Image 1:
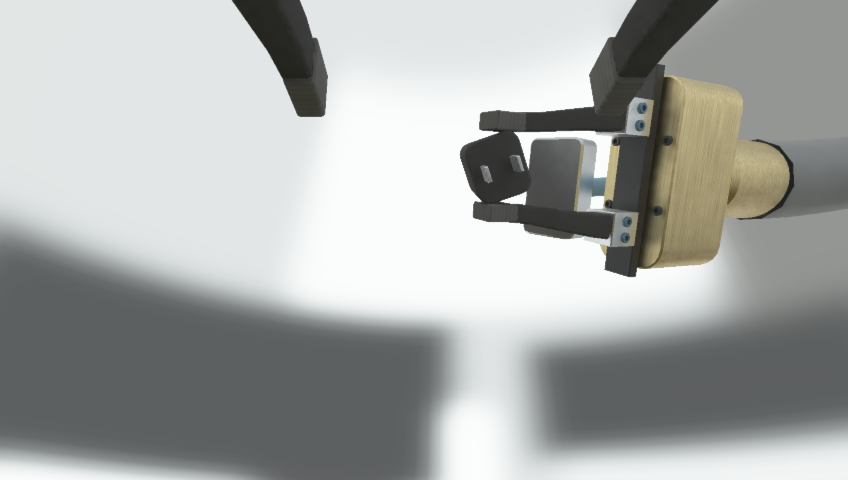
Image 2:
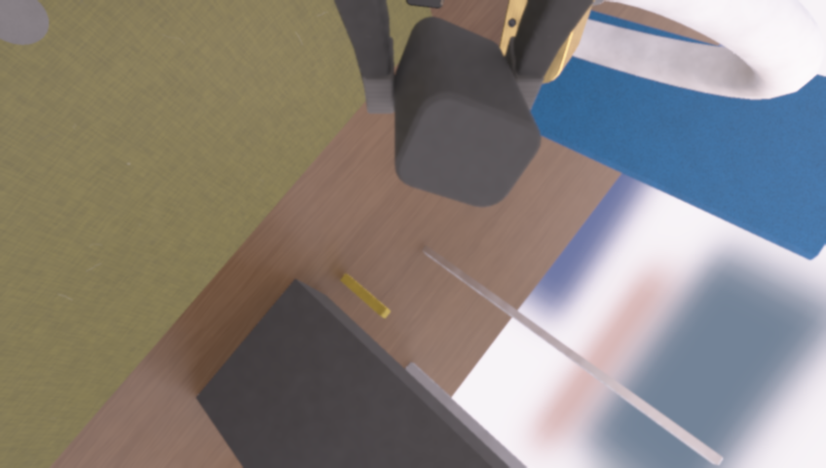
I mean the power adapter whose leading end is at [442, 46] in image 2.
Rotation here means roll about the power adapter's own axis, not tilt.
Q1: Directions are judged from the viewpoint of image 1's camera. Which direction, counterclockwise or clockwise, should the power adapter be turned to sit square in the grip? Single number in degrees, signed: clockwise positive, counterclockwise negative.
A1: 22
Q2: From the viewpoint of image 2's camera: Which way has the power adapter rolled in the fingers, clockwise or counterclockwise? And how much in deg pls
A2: clockwise, 22°
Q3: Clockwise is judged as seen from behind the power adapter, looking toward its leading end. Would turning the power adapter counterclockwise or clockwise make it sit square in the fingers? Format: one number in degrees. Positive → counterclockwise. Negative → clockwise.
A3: 22
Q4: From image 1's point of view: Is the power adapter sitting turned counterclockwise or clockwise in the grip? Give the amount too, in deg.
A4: counterclockwise, 22°
